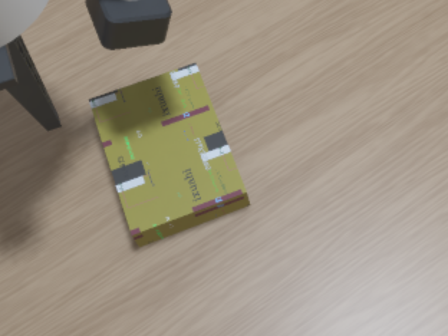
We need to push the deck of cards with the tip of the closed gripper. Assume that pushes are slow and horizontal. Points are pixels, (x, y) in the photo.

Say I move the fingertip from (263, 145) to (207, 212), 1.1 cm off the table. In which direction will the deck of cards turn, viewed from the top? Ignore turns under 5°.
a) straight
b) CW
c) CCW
b
